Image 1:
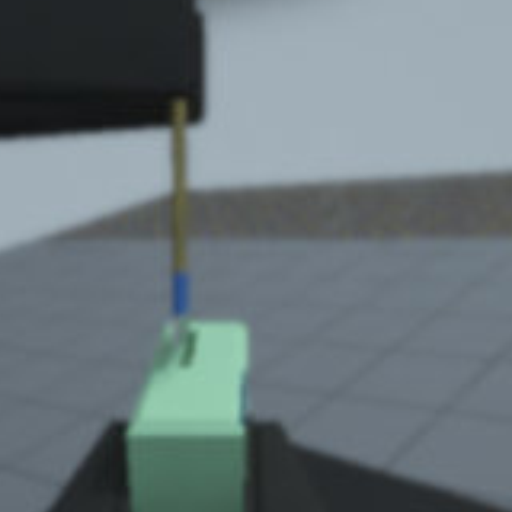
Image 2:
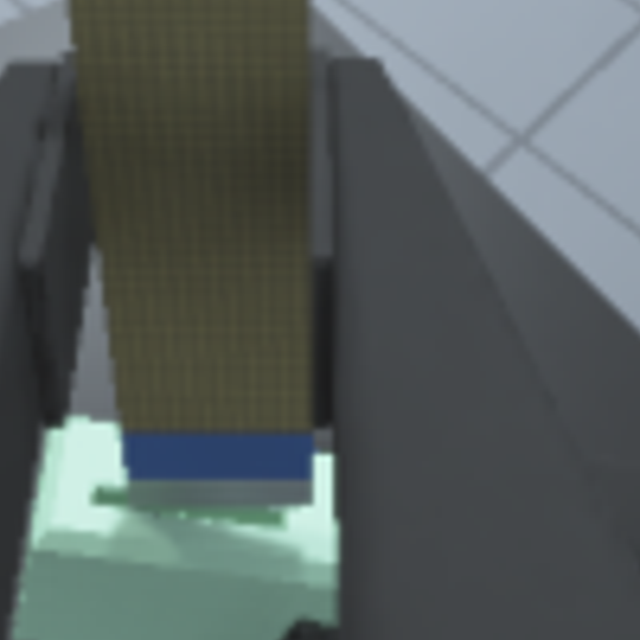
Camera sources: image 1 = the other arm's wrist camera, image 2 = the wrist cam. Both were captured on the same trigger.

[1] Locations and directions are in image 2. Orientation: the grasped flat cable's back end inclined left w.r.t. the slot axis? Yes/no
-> yes
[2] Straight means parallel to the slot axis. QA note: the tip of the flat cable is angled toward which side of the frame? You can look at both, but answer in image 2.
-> Right
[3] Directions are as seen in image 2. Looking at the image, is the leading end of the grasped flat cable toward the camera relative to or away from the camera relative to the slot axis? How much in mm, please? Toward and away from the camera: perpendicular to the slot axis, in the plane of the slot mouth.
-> toward, 0.2 mm
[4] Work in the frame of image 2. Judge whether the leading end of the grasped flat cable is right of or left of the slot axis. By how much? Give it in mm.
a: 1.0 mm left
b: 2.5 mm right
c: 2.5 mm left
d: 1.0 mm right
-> b
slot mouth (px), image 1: (188, 347)
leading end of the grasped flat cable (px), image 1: (181, 340)
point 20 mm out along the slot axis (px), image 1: (183, 215)
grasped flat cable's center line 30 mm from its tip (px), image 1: (179, 131)
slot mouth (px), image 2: (190, 506)
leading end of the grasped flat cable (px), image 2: (221, 503)
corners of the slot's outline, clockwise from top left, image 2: (95, 485), (285, 510), (284, 527), (93, 502)
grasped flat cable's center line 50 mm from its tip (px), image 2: (191, 58)
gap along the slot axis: 2.0 mm
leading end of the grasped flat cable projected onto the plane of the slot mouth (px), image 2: (217, 516)
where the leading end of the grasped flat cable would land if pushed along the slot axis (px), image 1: (182, 352)
